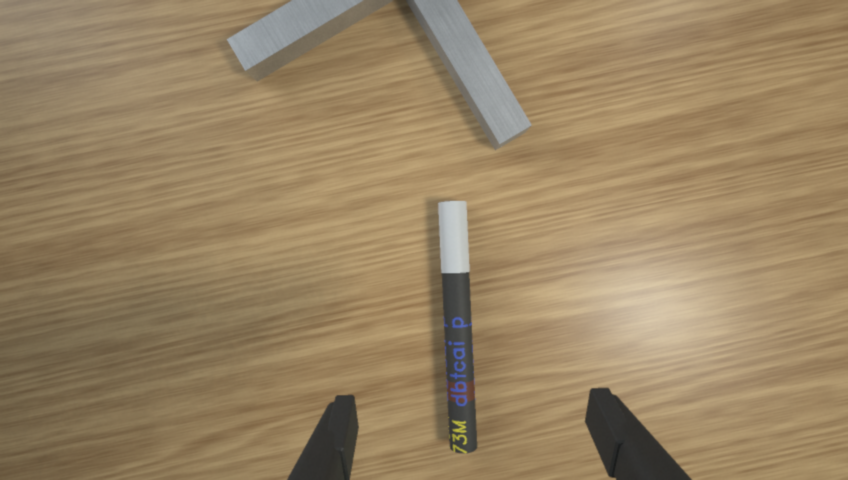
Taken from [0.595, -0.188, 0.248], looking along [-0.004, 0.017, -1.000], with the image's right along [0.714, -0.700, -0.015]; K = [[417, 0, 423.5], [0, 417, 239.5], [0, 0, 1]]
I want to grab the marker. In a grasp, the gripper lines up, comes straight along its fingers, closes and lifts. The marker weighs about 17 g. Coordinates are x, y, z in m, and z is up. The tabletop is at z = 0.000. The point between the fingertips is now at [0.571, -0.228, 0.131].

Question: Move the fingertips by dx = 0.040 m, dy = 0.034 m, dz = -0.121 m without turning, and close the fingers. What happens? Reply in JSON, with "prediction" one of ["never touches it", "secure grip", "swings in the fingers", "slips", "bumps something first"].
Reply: {"prediction": "secure grip"}

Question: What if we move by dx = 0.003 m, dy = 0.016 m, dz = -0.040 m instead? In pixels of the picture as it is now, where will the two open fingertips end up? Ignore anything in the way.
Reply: [351, 331] and [522, 326]
